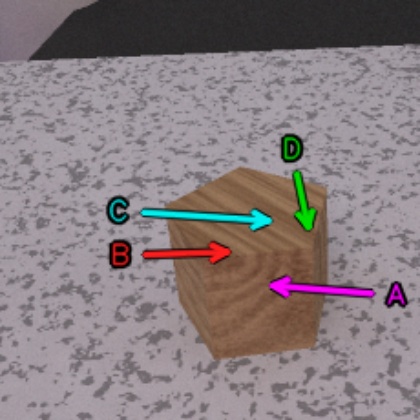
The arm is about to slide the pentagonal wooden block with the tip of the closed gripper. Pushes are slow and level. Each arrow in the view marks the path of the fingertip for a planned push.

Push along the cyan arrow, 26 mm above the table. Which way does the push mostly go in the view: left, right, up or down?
right

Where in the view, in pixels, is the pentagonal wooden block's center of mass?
(253, 262)

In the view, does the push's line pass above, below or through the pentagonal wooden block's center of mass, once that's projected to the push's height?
Above it

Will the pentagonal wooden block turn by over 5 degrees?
Yes.
